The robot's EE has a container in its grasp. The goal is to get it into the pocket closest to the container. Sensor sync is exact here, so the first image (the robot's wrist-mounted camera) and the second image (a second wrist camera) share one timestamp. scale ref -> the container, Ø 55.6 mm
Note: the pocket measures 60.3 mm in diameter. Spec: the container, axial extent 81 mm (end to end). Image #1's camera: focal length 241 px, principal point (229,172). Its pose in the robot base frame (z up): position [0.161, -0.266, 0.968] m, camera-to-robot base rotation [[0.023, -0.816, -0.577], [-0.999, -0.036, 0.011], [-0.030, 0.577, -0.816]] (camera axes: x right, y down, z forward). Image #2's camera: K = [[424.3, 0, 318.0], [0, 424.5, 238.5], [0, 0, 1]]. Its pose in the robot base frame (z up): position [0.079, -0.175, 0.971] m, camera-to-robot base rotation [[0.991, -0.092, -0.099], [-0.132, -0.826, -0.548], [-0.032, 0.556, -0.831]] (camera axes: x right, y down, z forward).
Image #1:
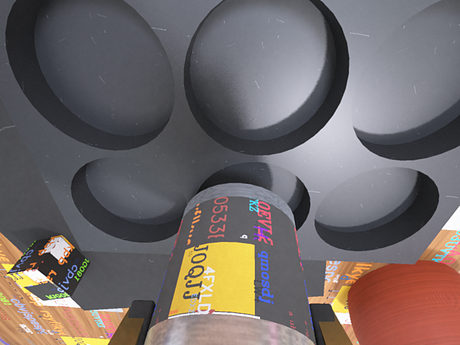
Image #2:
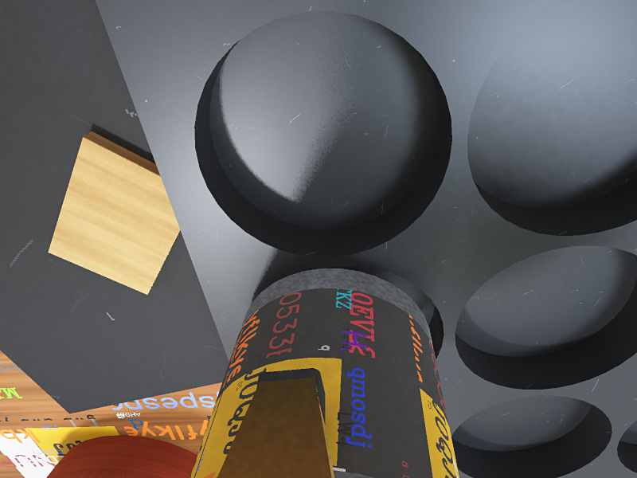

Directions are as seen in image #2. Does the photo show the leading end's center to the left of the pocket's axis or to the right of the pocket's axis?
Left
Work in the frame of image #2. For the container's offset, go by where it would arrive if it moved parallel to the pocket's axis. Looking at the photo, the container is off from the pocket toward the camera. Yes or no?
Yes
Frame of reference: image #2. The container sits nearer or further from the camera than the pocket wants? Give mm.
Nearer, 7 mm.
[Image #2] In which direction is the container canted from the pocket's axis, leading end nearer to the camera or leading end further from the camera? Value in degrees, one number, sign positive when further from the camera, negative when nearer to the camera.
+2
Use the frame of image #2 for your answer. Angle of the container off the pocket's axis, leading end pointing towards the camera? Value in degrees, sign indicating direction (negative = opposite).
-2
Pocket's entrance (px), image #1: (251,210)
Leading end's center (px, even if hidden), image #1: (238,221)
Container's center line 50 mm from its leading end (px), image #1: (231,331)
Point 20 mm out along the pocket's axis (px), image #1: (253,241)
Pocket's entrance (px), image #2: (347,341)
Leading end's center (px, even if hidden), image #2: (335,340)
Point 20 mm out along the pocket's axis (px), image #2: (349,395)
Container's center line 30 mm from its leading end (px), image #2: (329,430)
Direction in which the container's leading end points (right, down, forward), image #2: [0.08, -0.52, 0.85]
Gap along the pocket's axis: 5 mm
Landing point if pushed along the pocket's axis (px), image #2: (335,326)
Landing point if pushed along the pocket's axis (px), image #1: (238,214)
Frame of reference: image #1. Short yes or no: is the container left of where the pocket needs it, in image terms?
Yes
